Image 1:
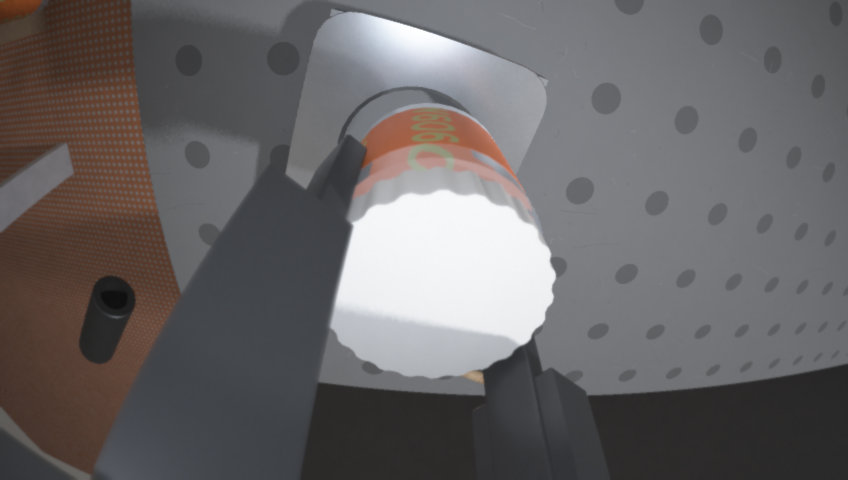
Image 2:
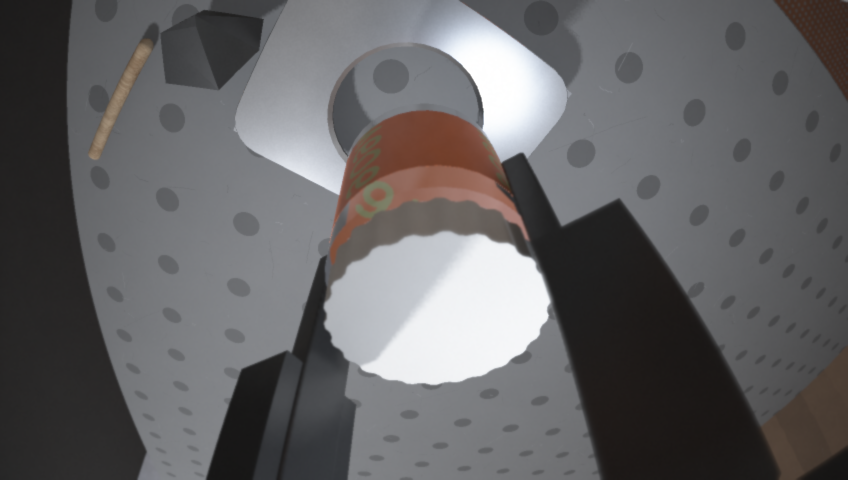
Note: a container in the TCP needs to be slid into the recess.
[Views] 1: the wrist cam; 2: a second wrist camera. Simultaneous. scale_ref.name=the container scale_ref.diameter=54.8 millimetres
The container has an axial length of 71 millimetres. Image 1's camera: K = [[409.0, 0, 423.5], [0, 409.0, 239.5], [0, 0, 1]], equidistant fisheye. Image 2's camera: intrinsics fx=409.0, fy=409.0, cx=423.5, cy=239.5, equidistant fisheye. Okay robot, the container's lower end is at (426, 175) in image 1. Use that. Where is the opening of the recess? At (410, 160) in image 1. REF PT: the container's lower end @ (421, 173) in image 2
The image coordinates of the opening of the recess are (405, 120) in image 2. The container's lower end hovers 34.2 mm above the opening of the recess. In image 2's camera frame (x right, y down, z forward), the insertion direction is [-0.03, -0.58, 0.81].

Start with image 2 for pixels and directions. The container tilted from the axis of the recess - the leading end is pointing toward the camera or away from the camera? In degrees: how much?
Toward, 2 degrees
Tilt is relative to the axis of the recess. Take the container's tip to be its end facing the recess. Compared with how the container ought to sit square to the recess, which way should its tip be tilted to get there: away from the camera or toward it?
Away from the camera
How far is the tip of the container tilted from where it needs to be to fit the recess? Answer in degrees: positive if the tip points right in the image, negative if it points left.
-2°
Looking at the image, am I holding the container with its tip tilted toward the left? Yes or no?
Yes
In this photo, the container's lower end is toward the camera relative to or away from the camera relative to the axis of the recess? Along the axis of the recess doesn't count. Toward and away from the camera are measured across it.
Away
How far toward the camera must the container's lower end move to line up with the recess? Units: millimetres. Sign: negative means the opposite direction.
8.9
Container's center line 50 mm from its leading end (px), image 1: (433, 249)
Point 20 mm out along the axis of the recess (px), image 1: (409, 178)
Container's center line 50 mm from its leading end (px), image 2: (432, 264)
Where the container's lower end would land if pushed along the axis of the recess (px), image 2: (419, 138)
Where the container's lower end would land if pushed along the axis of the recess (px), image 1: (426, 143)
